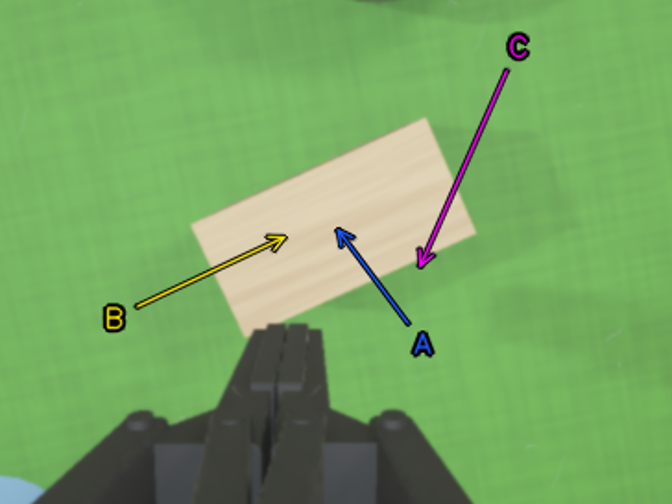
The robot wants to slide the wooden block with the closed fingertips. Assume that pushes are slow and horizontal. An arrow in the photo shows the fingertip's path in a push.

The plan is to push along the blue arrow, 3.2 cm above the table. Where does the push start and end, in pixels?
From (408, 323) to (338, 230)

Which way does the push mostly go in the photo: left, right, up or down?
up

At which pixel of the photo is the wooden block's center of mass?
(333, 220)

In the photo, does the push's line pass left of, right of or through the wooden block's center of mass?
Through it

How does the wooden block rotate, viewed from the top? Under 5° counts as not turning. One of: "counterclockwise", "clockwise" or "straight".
straight
